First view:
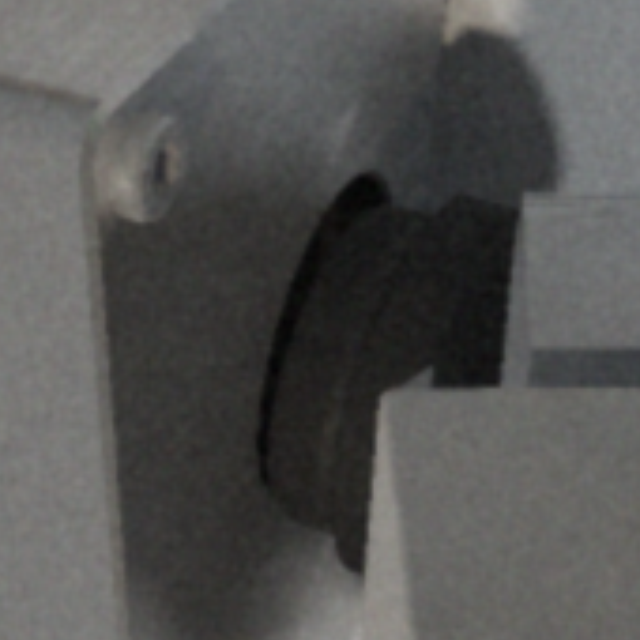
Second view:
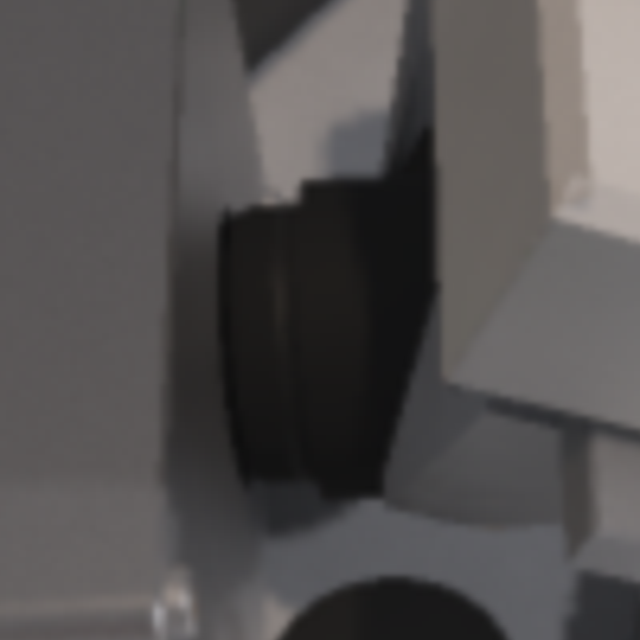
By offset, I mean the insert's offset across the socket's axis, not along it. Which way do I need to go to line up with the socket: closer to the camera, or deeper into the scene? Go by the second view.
Deeper into the scene.
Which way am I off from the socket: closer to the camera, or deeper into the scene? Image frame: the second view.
Closer to the camera.
